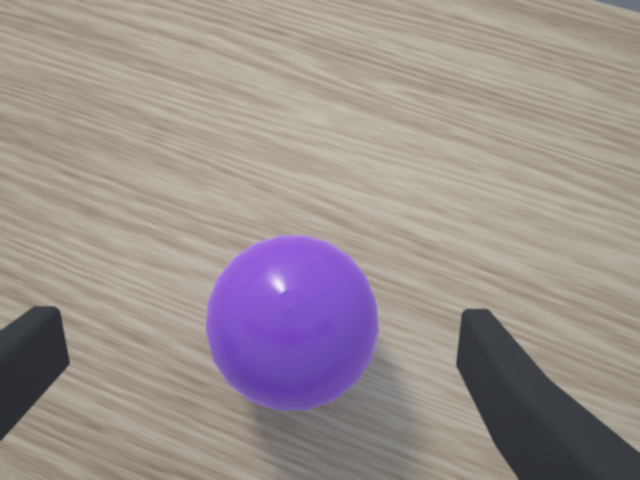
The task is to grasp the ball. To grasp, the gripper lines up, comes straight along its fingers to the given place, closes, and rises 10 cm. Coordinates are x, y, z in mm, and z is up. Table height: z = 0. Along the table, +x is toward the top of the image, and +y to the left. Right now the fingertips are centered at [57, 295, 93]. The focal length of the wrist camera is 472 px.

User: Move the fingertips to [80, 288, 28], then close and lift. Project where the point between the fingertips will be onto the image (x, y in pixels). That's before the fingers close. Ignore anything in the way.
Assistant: [298, 310]

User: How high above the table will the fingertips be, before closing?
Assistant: 28 mm

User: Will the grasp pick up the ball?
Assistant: Yes.
